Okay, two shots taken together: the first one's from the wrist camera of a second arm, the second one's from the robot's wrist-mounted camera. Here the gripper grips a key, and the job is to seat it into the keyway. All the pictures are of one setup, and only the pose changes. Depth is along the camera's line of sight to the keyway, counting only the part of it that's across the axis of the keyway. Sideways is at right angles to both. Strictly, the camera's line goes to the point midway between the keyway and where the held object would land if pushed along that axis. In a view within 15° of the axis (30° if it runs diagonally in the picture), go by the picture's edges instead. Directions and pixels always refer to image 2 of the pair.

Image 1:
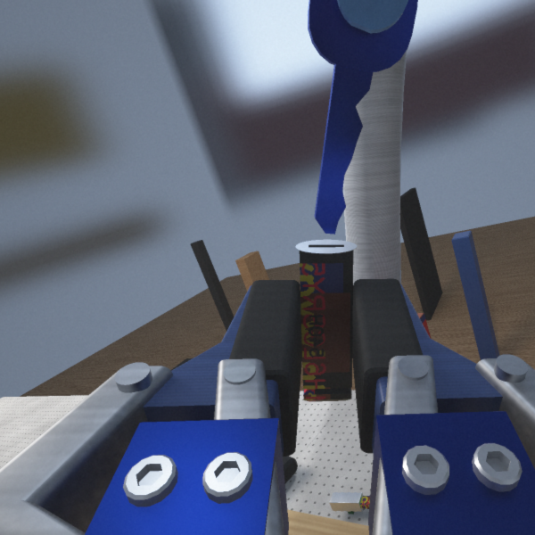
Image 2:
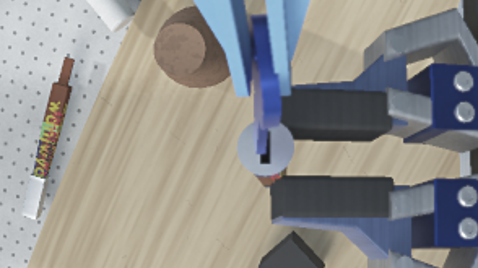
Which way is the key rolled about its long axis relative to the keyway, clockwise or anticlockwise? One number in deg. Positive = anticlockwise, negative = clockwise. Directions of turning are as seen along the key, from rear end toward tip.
8

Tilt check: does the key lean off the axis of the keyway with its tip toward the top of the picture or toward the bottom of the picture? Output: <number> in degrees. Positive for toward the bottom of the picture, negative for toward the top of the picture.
9

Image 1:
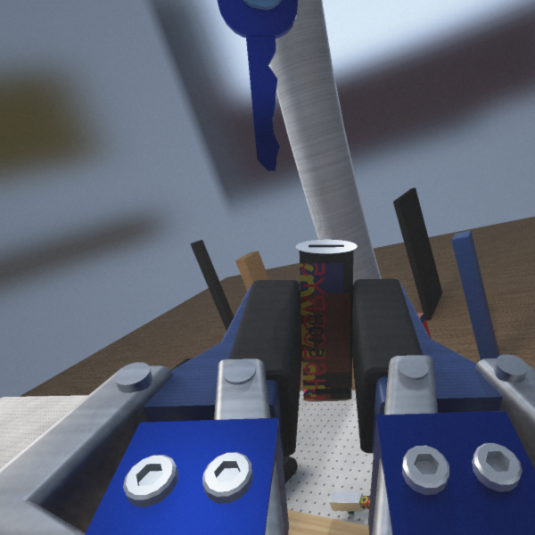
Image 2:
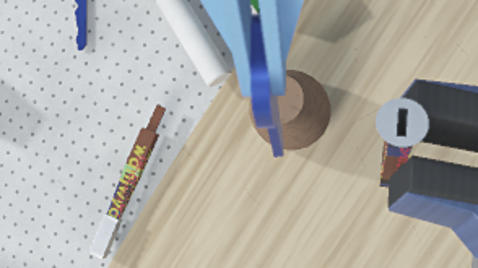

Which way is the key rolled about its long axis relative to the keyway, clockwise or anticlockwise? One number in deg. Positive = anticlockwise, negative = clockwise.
6

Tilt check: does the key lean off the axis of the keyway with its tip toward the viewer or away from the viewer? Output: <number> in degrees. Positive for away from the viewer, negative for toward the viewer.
2

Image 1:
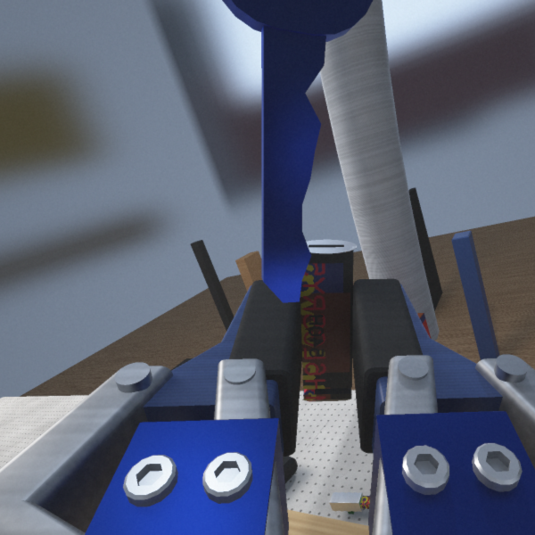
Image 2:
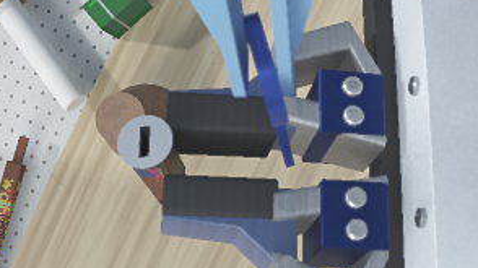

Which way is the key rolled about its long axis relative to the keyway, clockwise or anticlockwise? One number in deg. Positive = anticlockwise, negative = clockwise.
15

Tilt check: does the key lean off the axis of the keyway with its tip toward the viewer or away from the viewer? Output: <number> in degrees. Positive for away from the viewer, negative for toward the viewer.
-3

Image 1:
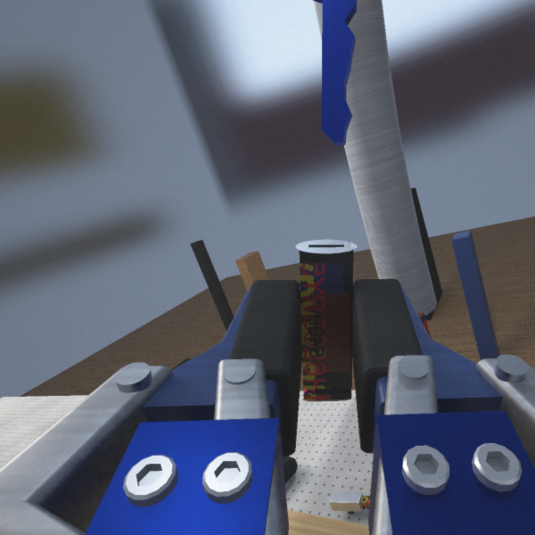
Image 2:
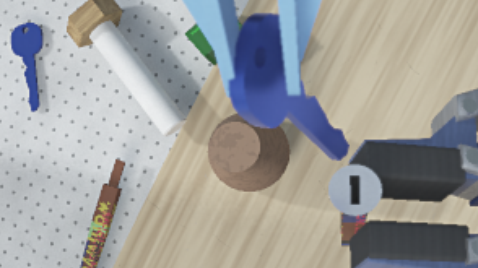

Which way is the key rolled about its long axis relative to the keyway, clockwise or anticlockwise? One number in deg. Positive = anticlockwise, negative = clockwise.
-16

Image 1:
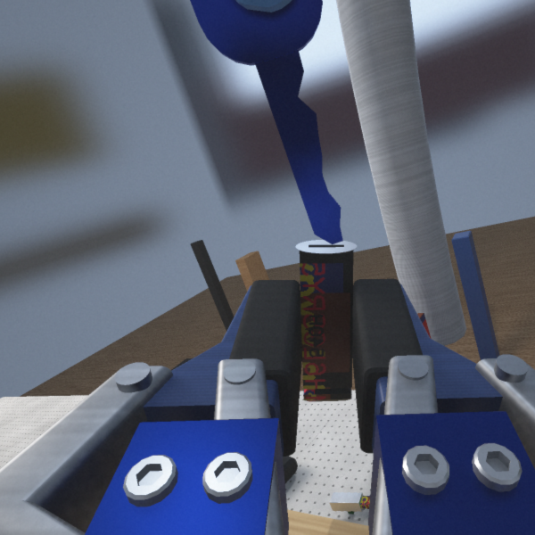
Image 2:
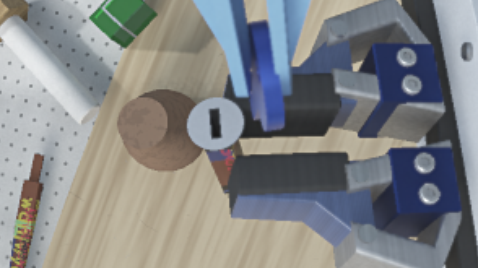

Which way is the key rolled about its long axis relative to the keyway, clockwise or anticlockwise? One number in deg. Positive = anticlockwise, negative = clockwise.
4

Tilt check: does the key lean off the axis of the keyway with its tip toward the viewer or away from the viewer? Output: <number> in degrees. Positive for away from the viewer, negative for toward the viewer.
18
